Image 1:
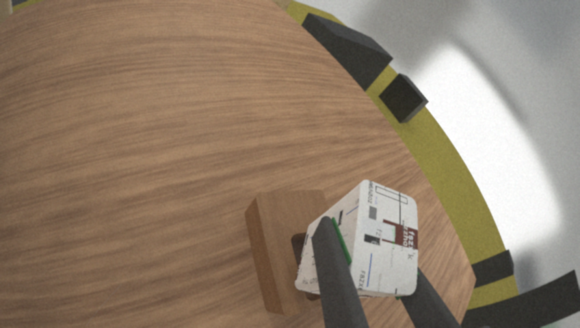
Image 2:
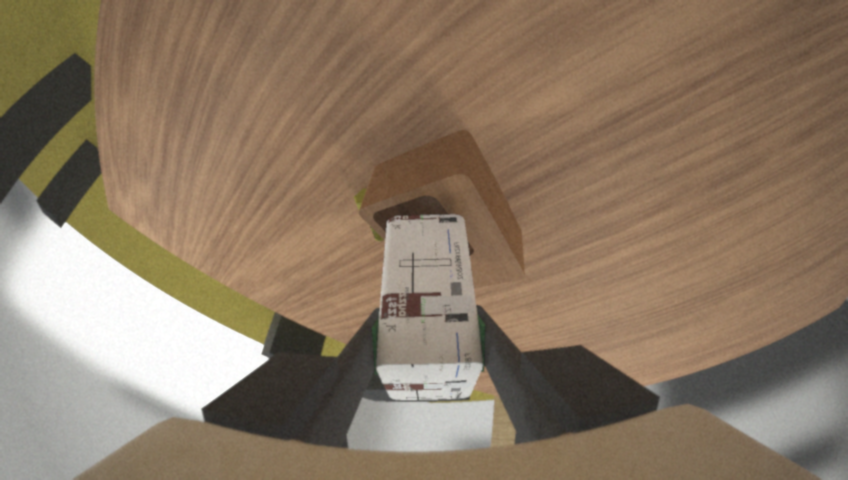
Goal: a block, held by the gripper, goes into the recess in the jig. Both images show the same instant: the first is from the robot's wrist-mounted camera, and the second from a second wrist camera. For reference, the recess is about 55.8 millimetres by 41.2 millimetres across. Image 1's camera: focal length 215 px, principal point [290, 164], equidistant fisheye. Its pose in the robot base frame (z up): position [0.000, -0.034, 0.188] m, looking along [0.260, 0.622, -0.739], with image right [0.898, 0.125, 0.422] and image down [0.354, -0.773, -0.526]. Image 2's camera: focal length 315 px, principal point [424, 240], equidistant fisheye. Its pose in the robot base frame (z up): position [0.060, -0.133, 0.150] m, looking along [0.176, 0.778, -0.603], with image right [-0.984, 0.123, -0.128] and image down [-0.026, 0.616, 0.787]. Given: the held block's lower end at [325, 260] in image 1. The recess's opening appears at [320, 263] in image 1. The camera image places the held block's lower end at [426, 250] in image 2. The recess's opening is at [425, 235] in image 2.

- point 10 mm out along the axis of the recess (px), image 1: [327, 261]
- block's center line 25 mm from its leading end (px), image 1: [341, 255]
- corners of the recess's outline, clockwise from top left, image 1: [289, 235], [330, 227], [348, 287], [307, 303]
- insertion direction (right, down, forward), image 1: [-0.42, 0.53, 0.74]
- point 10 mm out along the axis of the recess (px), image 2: [423, 249]
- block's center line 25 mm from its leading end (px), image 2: [427, 288]
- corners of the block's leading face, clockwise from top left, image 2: [386, 216], [465, 213], [458, 277], [395, 279]
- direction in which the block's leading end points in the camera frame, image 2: [-0.01, -0.74, 0.68]
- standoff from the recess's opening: 11 mm
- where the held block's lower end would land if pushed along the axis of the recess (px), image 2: [428, 235]
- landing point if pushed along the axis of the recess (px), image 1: [318, 262]

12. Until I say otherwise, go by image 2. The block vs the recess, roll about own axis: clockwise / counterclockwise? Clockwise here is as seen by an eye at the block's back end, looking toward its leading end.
clockwise

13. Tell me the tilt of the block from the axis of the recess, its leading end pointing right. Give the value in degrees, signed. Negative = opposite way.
-8

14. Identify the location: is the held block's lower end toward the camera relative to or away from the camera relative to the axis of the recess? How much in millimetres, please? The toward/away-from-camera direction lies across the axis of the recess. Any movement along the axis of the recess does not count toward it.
0 mm

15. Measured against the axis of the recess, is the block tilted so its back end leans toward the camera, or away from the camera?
toward

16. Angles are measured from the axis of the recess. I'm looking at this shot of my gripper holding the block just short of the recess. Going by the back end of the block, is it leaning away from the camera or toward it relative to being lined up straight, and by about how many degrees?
Toward the camera, 6°

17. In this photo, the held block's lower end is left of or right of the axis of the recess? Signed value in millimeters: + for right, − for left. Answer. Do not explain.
+2

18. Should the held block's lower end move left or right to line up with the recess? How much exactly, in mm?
2 mm left
